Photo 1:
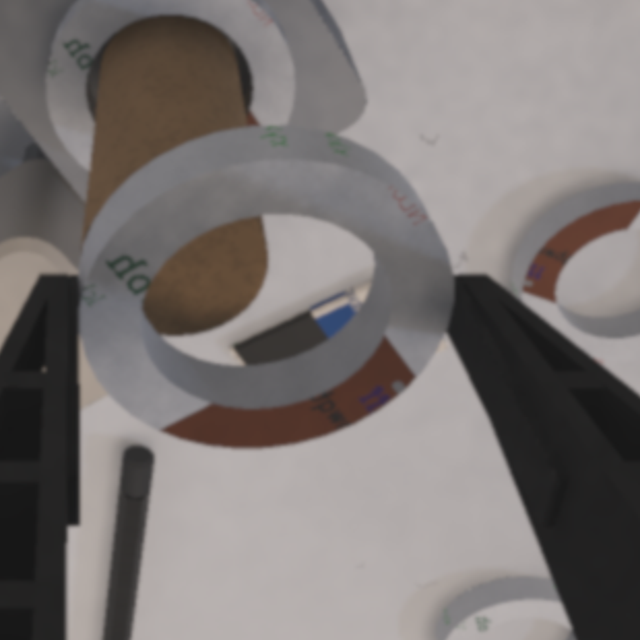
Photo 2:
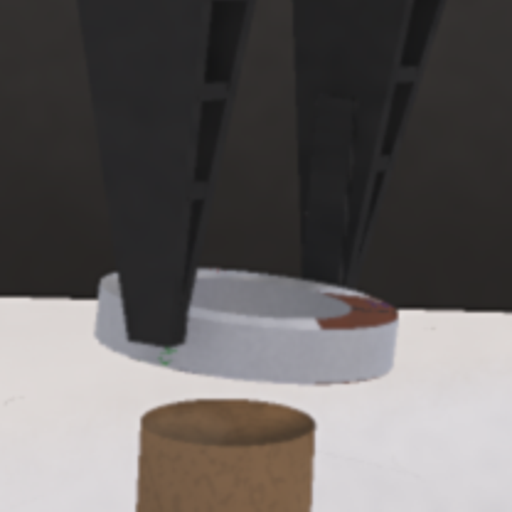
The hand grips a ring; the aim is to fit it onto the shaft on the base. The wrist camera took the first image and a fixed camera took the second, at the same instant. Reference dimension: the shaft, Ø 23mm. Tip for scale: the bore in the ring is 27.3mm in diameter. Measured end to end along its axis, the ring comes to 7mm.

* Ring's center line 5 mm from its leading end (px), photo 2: (248, 313)
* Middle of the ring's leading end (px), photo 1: (254, 276)
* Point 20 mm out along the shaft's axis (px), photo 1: (176, 372)
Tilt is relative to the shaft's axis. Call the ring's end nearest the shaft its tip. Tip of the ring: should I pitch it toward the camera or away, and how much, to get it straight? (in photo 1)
Away, 3°
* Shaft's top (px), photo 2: (228, 421)
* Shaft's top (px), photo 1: (173, 262)
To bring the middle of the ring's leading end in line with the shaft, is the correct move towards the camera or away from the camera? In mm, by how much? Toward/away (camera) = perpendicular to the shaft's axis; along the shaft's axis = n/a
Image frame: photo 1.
Away, 2.2 mm
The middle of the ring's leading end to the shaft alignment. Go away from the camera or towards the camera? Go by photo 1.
Away
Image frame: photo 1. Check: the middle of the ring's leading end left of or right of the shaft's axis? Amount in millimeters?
Right, 9.3 mm
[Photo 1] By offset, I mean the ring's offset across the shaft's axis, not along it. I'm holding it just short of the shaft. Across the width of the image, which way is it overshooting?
To the right.
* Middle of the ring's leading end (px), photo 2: (243, 350)
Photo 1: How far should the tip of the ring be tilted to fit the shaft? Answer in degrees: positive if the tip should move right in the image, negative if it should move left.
+5°
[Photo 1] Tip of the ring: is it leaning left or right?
Left.
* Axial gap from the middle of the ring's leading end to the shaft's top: 7.0 mm
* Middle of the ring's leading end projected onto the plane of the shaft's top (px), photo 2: (241, 402)
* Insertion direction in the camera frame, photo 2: [-0.05, 1.00, -0.02]
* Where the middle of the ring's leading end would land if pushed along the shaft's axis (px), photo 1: (249, 242)
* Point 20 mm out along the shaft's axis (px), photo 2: (236, 268)
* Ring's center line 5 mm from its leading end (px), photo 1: (262, 305)
